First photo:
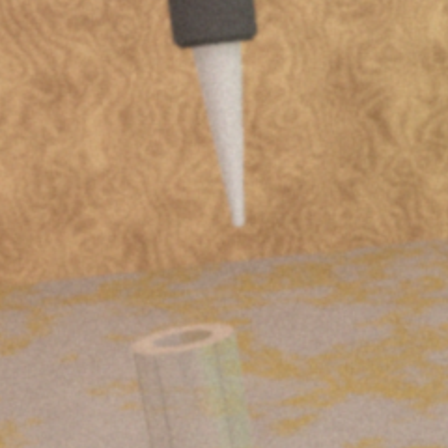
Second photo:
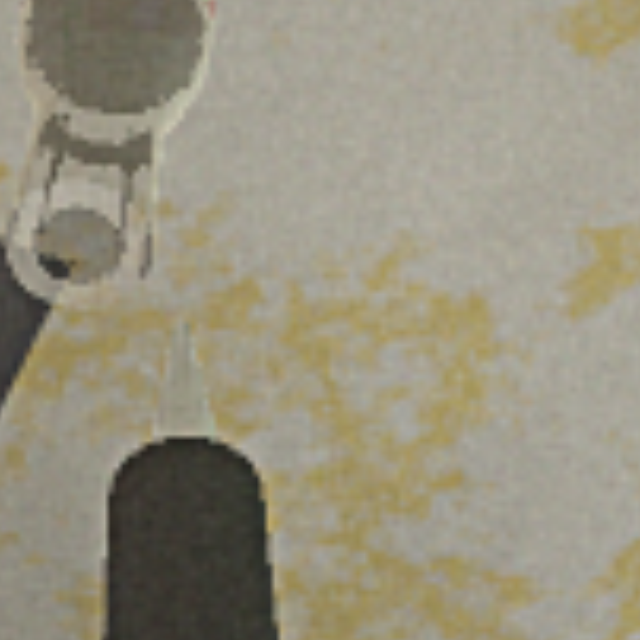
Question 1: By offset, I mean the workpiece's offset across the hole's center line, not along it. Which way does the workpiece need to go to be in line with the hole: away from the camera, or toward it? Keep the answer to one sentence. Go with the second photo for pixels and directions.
It needs to go away from the camera.

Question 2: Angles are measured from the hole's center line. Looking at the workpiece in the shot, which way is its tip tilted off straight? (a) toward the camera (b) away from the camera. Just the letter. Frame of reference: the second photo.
b

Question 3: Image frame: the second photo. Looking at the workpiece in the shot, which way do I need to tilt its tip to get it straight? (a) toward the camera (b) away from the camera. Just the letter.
a

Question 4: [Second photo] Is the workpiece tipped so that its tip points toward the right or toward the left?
Its tip points toward the left.

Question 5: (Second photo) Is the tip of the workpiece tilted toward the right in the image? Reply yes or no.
no

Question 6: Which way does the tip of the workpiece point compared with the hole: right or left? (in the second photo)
Left

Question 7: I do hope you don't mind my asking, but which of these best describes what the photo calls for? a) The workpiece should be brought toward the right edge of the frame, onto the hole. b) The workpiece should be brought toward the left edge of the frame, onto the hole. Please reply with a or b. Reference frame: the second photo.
b

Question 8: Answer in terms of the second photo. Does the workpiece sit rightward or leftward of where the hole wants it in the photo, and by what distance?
Rightward, 11.3 mm
